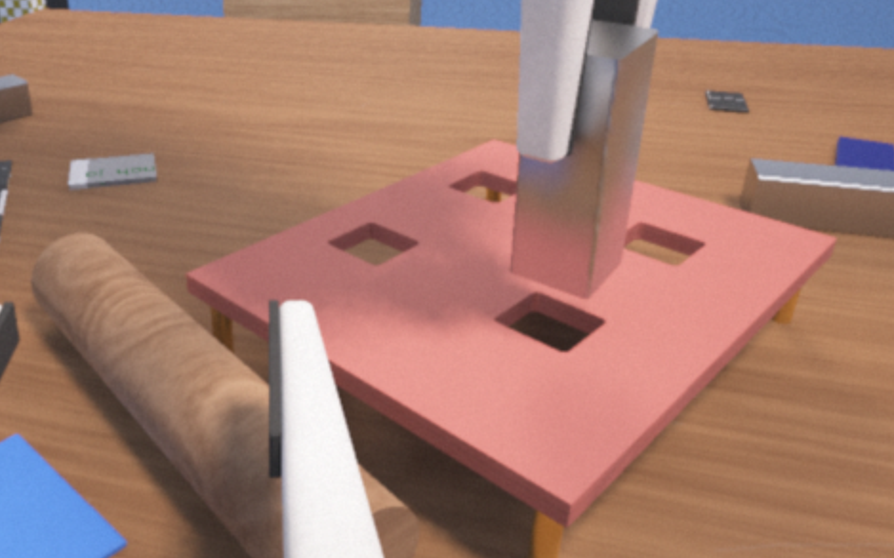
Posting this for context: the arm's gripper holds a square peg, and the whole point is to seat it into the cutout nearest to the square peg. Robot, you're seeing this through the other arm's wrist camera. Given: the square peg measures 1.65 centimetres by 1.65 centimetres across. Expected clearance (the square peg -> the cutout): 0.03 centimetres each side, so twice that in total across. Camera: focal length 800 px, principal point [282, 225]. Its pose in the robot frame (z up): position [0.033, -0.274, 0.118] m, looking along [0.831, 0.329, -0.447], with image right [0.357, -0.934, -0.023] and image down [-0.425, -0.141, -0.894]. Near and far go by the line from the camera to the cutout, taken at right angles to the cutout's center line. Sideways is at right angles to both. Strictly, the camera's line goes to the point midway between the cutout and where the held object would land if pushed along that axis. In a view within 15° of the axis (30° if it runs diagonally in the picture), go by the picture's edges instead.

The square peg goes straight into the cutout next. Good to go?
Not yet. Swing the square peg's rear end 6 deg away from the camera, pivoting on its lower end. Twist it 5 deg clockwise, as seen from its rear end. Move the square peg 1.5 mm left and 0.7 mm away from the camera. Then slide it straight in.
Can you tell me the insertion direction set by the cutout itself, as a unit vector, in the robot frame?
[0.00, 0.00, -1.00]
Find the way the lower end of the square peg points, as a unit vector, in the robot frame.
[0.10, -0.03, -0.99]
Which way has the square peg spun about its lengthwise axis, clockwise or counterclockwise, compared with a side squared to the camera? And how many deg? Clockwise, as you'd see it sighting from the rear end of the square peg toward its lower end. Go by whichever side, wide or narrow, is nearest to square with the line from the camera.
Clockwise, 22 deg
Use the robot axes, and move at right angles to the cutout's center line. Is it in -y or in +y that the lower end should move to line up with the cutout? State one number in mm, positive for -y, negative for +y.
-1.5
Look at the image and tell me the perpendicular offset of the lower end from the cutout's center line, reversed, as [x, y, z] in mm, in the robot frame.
[0.7, 1.5, 0.0]
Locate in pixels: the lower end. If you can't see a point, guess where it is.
[565, 266]
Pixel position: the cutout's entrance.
[549, 320]
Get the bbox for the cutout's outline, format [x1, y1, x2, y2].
[491, 290, 608, 354]
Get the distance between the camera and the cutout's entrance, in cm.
17.8 cm
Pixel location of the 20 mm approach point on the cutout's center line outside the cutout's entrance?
[562, 235]
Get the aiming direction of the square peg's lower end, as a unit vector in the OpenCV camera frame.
[0.09, 0.85, 0.52]
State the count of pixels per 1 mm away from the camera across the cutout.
2.5
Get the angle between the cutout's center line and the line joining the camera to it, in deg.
58 deg
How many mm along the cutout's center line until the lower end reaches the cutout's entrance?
13.7 mm
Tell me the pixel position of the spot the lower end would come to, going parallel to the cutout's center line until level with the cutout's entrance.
[556, 323]
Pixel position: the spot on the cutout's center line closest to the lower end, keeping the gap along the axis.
[558, 263]
